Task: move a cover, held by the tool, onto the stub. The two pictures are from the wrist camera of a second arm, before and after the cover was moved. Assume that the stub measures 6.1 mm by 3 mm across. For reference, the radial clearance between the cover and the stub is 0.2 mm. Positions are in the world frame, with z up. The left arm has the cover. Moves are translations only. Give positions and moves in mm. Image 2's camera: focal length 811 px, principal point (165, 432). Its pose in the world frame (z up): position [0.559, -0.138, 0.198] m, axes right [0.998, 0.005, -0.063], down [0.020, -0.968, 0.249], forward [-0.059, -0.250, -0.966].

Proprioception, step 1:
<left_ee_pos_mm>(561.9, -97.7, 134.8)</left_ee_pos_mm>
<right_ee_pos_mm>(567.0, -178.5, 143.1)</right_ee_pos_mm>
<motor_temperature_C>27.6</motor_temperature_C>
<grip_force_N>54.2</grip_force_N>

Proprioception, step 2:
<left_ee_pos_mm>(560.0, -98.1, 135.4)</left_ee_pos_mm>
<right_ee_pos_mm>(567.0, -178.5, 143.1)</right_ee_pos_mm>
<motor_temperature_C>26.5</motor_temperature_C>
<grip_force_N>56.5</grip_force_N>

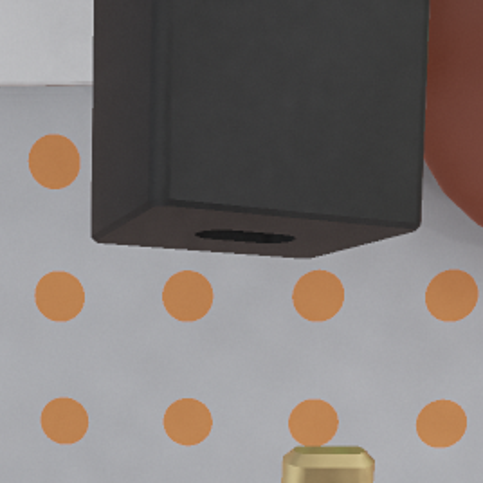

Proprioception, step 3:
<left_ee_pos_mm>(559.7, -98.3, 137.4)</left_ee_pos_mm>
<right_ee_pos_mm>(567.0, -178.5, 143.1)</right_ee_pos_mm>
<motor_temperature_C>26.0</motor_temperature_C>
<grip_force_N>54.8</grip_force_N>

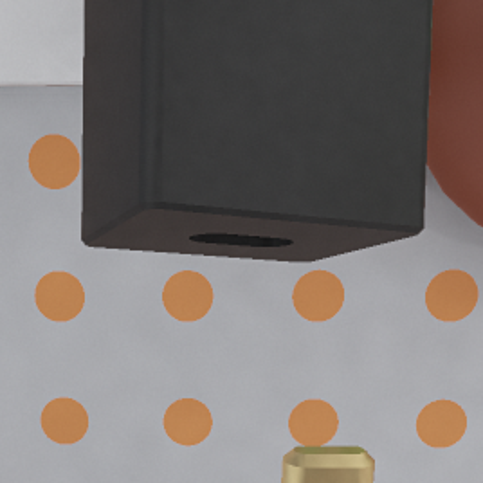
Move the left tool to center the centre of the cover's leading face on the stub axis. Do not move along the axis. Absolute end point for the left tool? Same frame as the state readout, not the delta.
(566.0, -98.2, 136.5)
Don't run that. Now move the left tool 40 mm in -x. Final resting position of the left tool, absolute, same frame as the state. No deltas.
(519.7, -98.3, 137.4)
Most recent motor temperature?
26.0 C
